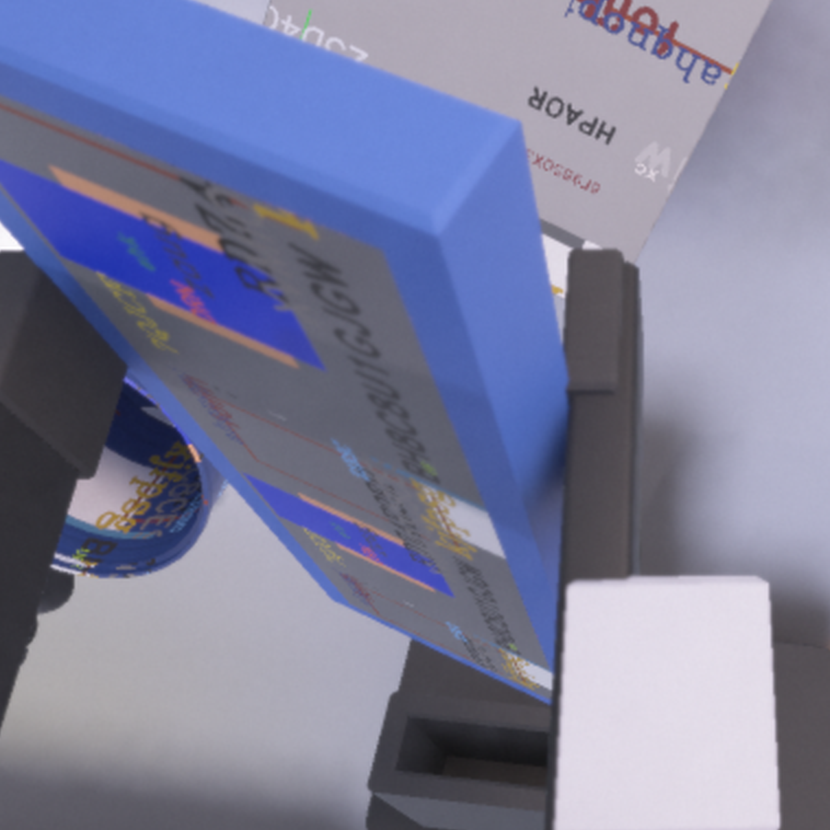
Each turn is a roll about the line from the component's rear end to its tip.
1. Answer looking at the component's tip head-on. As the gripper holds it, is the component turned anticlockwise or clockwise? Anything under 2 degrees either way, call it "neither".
anticlockwise

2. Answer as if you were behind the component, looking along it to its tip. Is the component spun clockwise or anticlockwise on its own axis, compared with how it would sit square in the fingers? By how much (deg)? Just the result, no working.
25 degrees clockwise
